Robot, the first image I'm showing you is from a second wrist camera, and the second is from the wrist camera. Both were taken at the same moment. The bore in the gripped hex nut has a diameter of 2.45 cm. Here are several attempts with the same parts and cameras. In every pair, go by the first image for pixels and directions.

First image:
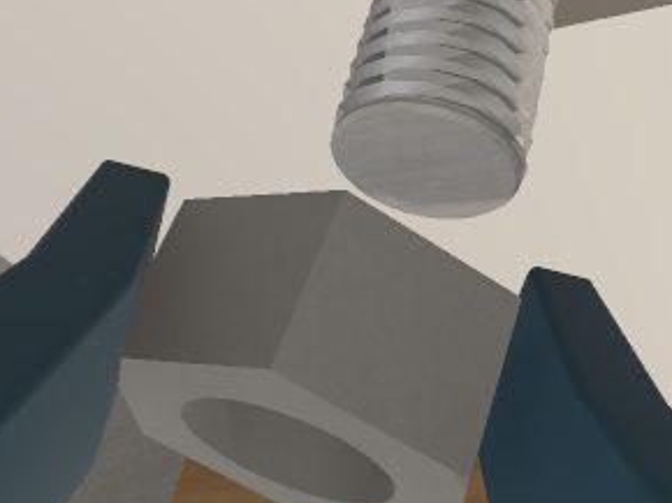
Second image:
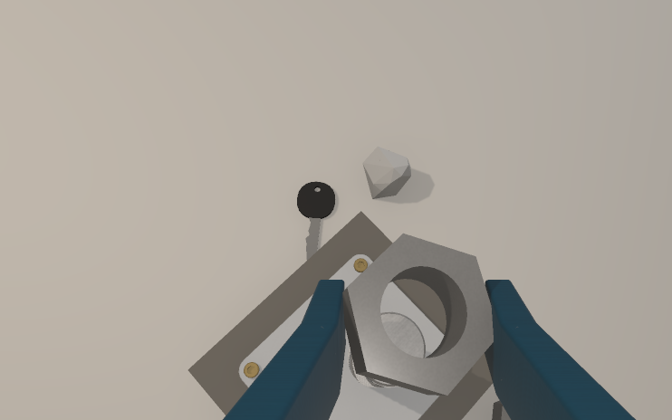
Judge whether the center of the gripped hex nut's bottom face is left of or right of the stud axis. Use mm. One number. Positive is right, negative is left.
-5
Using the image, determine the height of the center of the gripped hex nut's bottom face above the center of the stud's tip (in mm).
15

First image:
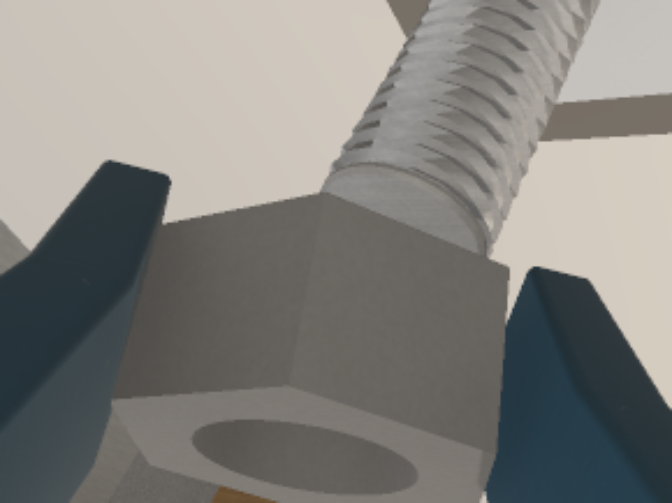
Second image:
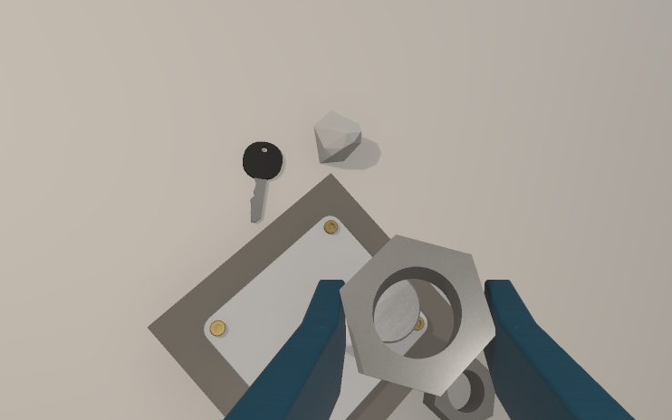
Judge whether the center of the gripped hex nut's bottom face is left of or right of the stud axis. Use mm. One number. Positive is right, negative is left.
-4
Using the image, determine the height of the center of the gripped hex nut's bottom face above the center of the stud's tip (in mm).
14

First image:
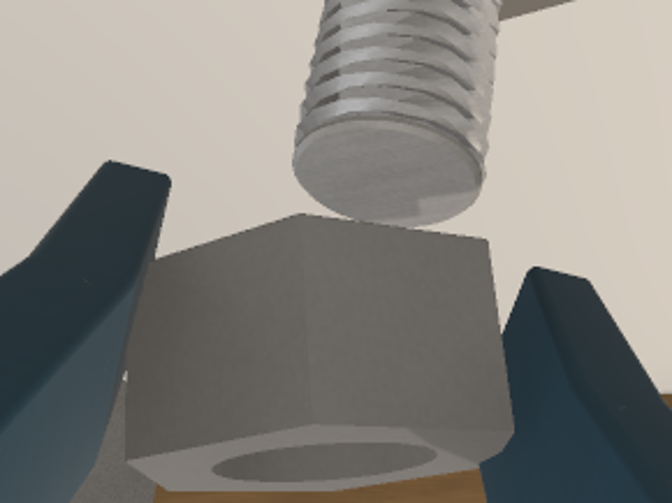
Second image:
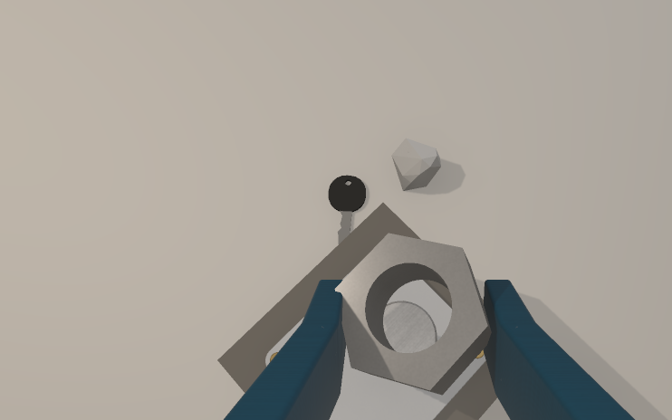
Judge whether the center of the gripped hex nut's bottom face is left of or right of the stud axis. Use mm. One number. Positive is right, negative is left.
-6
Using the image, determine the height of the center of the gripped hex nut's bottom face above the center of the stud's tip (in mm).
14

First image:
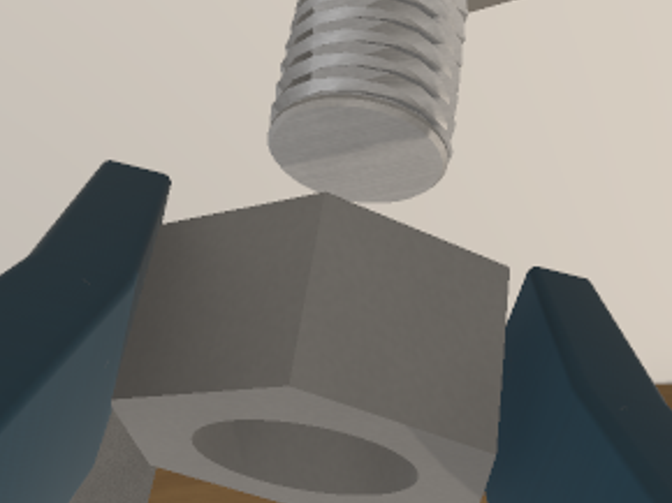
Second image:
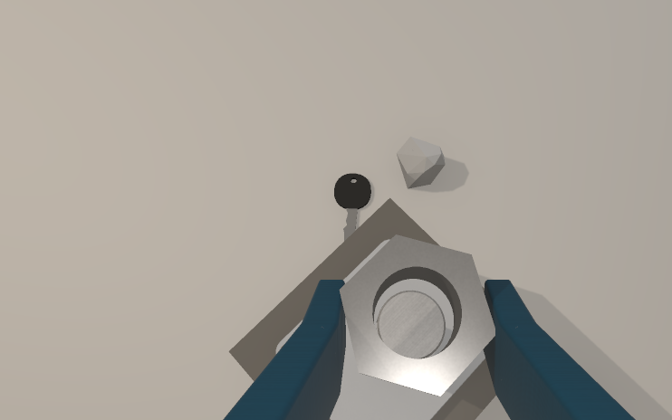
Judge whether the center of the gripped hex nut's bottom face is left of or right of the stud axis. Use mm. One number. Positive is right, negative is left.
0
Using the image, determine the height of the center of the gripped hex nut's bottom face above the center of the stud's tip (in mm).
19

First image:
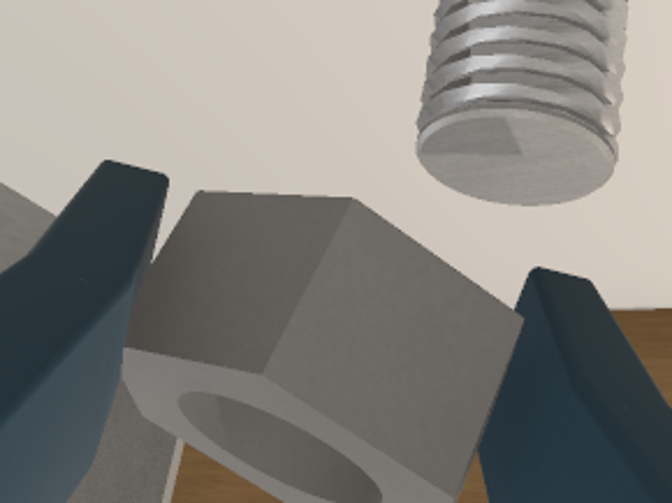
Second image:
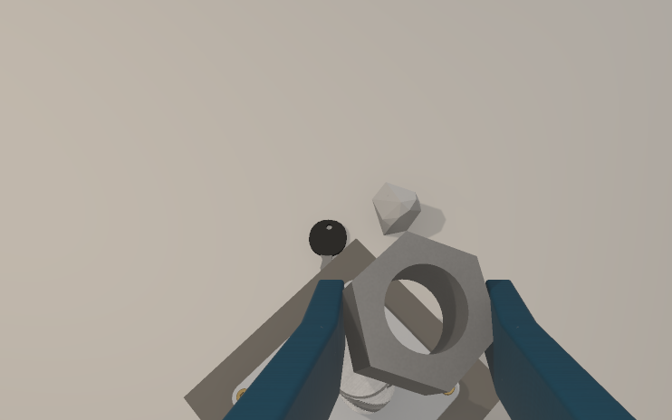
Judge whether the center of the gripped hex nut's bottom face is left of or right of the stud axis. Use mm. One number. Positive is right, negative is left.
-16
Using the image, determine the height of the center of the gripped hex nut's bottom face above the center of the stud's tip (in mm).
17
